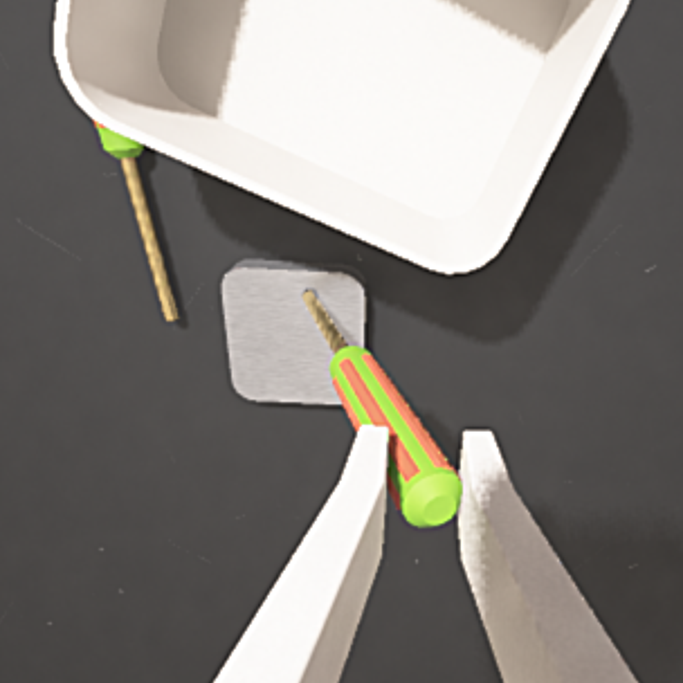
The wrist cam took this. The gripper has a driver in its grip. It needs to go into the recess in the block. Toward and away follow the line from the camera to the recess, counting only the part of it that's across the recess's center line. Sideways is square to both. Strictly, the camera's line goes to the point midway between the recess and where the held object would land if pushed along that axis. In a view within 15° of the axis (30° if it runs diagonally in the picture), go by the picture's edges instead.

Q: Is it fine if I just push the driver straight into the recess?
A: No. Swing the driver's rear end 18° left and 10° away from the camera, pivoting on its tip. Shift the driver 1 mm right and 1 mm away from the camera. Then push it straight in.

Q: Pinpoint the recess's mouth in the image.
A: (310, 296)

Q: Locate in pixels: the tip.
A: (308, 296)

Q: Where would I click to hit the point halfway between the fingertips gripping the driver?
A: (423, 466)

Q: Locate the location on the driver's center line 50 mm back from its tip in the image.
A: (340, 348)

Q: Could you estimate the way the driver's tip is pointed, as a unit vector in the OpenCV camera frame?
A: [-0.35, -0.46, 0.82]

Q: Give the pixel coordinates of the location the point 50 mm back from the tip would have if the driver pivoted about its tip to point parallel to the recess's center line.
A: (281, 353)

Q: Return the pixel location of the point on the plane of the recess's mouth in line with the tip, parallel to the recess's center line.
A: (310, 293)

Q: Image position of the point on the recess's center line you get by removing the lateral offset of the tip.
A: (308, 300)
